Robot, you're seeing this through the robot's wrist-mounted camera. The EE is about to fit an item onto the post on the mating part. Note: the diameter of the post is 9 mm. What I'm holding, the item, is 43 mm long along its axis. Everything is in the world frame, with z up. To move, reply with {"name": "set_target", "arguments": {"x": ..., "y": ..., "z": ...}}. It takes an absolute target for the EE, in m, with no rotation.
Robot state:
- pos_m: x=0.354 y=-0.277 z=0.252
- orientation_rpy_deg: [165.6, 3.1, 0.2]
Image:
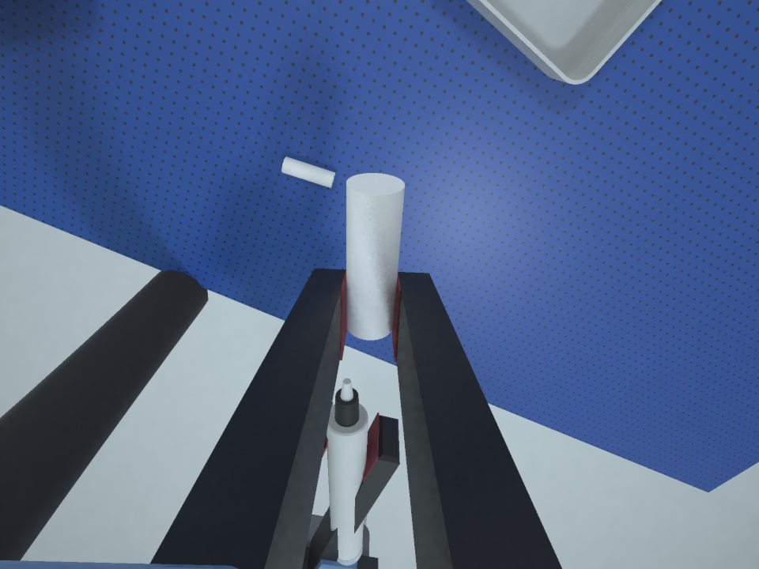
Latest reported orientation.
[165.6, 3.1, 0.2]

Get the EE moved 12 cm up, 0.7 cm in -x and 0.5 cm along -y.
{"name": "set_target", "arguments": {"x": 0.347, "y": -0.282, "z": 0.372}}
